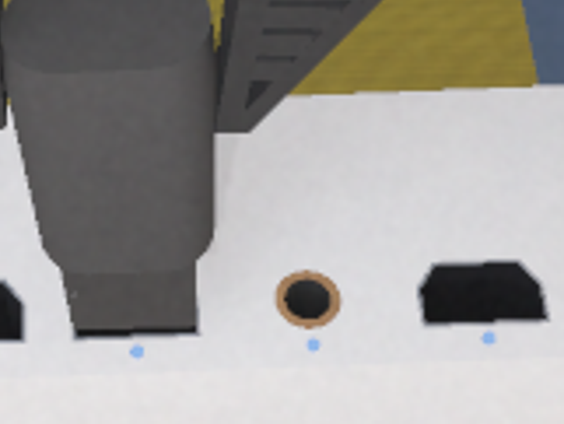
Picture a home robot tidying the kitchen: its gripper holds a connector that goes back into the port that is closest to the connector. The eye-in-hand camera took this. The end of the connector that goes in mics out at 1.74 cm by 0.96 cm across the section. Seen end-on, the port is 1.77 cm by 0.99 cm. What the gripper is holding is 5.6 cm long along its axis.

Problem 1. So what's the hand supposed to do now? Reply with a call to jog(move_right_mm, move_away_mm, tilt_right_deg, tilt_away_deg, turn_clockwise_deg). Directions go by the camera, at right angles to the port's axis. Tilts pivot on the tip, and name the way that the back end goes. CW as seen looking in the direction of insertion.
jog(0.1, 2.8, 4, 1, -3)
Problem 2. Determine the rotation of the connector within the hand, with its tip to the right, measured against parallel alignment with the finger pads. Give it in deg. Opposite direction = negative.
+5
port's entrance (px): (134, 306)
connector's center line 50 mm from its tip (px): (108, 60)
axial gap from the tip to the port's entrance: 6.7 mm
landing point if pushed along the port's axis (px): (133, 322)
